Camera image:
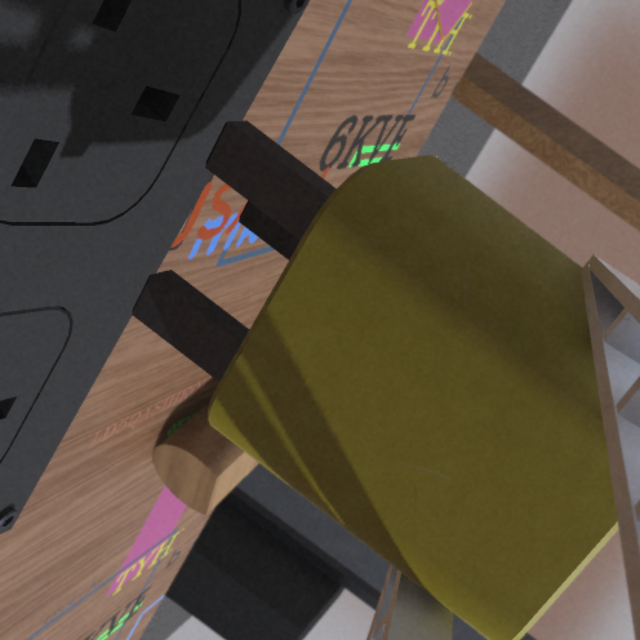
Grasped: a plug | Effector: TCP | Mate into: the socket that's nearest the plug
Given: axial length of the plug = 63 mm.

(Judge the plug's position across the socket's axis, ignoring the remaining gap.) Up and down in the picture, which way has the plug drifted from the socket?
Down
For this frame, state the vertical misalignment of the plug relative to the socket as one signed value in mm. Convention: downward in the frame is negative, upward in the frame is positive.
-4.0 mm
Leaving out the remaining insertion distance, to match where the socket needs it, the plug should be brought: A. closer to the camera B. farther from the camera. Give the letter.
A
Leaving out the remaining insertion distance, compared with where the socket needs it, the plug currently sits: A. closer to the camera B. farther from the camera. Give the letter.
B
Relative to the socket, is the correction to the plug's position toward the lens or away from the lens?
Toward the lens
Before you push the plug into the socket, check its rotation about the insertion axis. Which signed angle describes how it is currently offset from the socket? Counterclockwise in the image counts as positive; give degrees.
+8°
